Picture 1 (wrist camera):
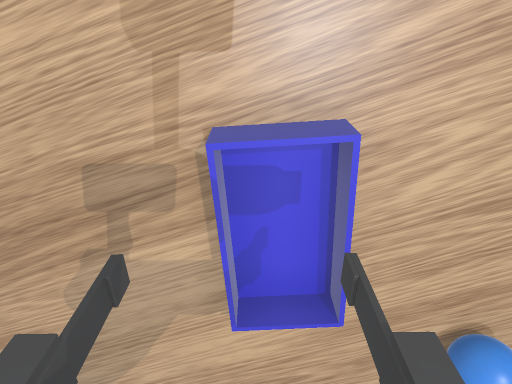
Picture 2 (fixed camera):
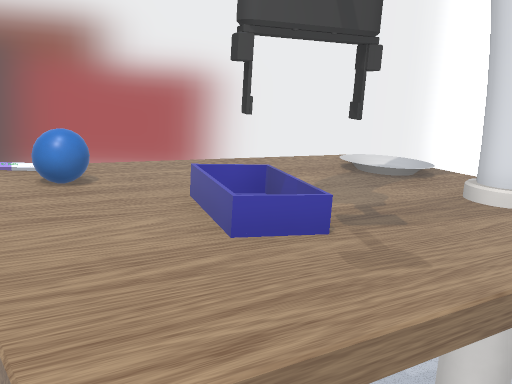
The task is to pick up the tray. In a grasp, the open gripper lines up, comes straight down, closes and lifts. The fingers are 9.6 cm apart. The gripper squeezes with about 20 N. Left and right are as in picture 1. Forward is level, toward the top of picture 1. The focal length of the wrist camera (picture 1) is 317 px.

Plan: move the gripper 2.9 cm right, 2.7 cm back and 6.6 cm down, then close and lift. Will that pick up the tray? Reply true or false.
true

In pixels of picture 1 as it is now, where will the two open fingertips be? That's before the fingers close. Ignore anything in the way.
(212, 233) and (355, 232)
